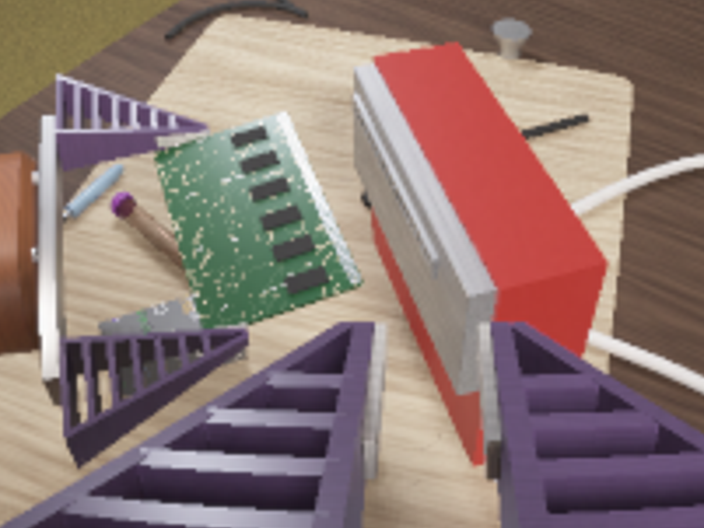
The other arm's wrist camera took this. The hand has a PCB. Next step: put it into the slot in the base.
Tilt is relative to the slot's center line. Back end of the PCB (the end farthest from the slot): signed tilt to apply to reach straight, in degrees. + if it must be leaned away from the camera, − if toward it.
-2°
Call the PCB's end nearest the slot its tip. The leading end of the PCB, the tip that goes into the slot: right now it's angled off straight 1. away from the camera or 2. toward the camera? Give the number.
2
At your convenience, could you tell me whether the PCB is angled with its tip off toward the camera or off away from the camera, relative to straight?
Toward
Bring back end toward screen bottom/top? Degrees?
Toward screen top, 7°
